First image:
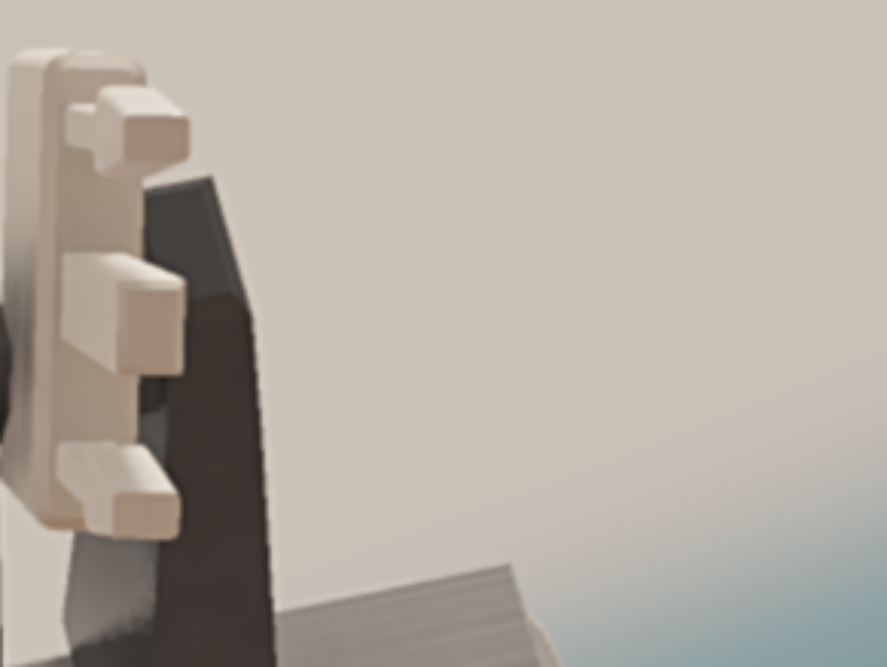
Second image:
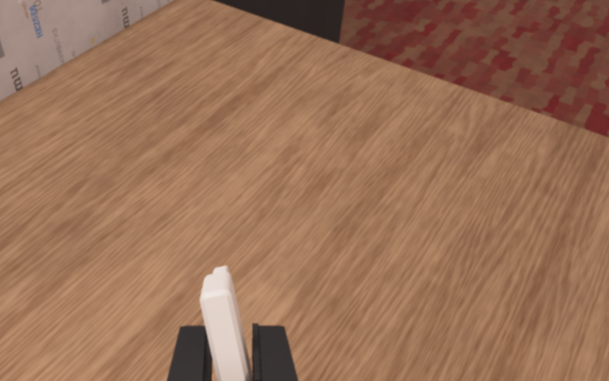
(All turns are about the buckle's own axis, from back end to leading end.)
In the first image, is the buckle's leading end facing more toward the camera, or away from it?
Toward
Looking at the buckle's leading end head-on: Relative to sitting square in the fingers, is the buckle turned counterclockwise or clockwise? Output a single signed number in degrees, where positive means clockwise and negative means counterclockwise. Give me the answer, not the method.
12.0
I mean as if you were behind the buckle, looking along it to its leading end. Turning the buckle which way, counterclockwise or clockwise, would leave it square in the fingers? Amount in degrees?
12.0 degrees clockwise
